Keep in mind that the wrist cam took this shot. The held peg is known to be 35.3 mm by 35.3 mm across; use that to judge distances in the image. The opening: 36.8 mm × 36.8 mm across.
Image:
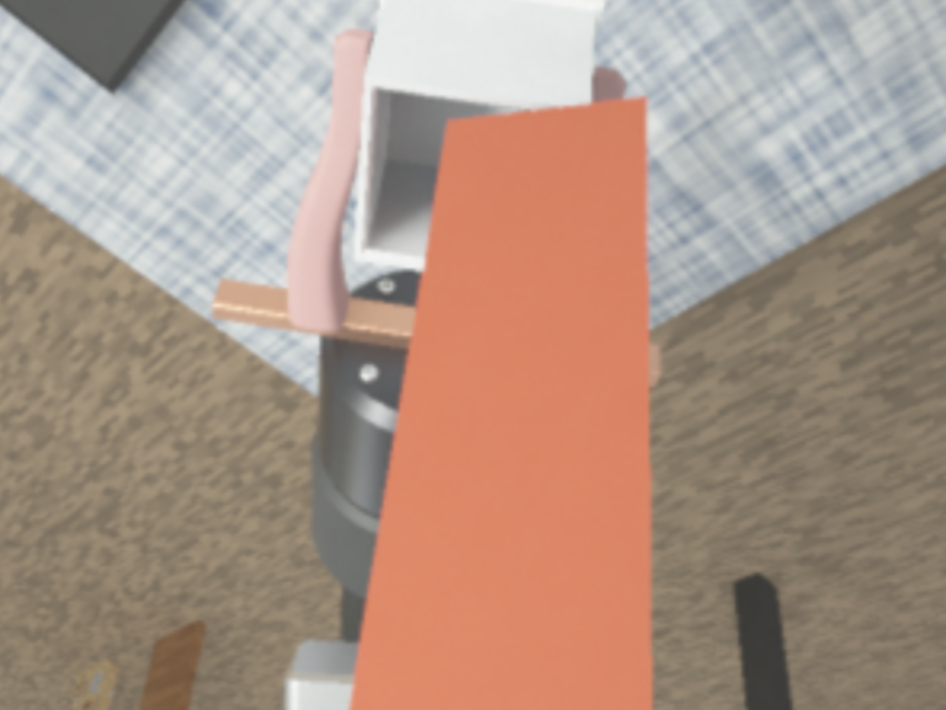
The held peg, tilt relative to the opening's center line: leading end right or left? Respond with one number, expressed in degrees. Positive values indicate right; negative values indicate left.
0
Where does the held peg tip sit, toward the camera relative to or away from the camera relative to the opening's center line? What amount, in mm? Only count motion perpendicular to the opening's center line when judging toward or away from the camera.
Toward, 4 mm
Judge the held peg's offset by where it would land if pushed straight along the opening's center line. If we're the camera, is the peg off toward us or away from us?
toward us
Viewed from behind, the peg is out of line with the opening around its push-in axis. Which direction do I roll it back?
Clockwise
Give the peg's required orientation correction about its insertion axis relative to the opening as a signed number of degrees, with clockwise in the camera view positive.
17°
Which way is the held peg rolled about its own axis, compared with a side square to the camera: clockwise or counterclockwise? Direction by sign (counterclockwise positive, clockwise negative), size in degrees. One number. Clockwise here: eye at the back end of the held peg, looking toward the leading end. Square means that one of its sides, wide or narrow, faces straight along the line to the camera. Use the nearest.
8
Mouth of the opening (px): [461, 192]
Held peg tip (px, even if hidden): [552, 190]
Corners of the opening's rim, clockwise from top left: [376, 91], [574, 121], [533, 278], [365, 252]
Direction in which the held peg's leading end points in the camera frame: [0.13, -0.85, 0.51]
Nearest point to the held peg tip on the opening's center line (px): [460, 200]
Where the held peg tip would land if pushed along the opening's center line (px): [552, 182]
